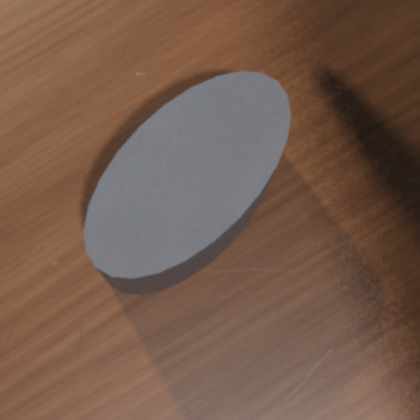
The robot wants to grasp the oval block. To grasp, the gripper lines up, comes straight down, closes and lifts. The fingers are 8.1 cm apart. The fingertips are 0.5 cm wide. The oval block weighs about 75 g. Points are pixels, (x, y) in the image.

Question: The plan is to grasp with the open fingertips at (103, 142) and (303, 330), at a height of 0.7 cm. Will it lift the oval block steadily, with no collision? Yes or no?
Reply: Yes
